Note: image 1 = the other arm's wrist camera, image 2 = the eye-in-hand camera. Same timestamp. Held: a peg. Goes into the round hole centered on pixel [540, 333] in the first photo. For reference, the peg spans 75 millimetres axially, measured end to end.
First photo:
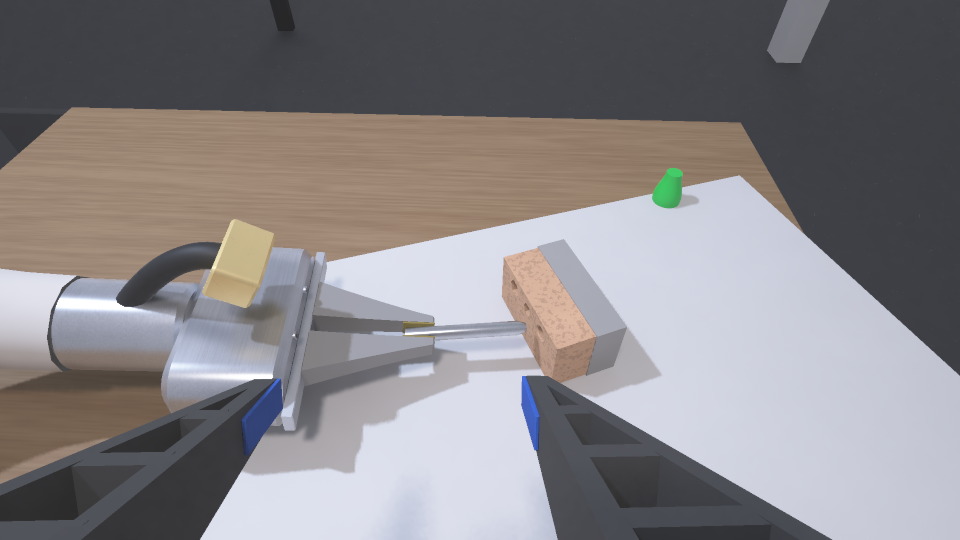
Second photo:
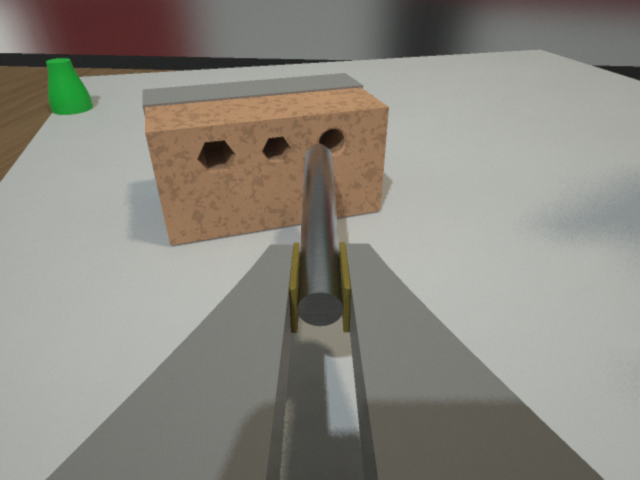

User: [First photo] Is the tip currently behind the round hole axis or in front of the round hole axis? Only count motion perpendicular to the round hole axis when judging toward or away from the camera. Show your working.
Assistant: The first photo: tip at (526, 327), round hole at (540, 333)
The second photo: tip at (318, 151), round hole at (332, 142)
Let g be the gap along the axis, d the offset away from the first photo's camera, and s the offset downward in the first photo
s ≈ -6.1 mm
In the first photo it looks 7.2 mm out along the axis: 0.95 g + 0.32 d = 7.2
In the second photo it looks -5.2 mm across the axis (right is positive): -0.95 d + 0.3 s = -5.2
Solving: g = 6.4 mm, d = 3.5 mm
So: behind
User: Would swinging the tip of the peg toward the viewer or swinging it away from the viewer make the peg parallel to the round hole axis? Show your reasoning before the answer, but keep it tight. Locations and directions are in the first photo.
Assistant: If it were straight, the peg would be seen about 73° from end-on
It's seen about 84° from end-on
Its back end leans 84 - 73 = 11° away from the viewer, so its tip points toward the viewer
So: away
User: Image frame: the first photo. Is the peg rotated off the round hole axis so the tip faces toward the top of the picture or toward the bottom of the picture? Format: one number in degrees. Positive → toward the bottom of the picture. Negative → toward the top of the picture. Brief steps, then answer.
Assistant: Tip at (526, 327)
50 mm back along its center line: (446, 332)
If it were straight, that would be at (450, 351)
The difference has a component of 19.4 px toward the top of the picture
At about 1.65 px/mm, that's 19.4 / 1.65 = 11.8 mm
Its back end leans asin(11.8 / 50) = 14° that way, so its tip points toward the bottom of the picture
So: 14
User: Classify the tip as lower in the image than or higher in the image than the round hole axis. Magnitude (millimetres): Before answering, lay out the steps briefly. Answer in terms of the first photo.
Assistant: Tip at (526, 327), round hole at (540, 333)
Gap along the axis ≈ 6.5 mm
Pushed straight in, it lands at (535, 324)
Its miss has a component of 10.0 px toward the top of the picture
Scale that way ≈ 1.62 px/mm
Offset = 10.0 / 1.62 = 6.2 mm
So: 6.2 mm higher
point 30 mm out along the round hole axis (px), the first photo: (495, 347)
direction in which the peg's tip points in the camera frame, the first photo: [1.00, -0.06, 0.02]
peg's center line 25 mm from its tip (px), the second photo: (318, 187)
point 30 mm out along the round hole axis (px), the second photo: (365, 179)
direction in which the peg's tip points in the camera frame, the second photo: [-0.01, -0.57, 0.82]
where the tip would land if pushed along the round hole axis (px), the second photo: (312, 144)
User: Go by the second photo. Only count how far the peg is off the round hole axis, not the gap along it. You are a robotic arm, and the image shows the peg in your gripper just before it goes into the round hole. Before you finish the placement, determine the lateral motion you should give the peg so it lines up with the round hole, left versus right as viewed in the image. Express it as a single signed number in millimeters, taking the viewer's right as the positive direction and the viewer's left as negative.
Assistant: +7.1 mm
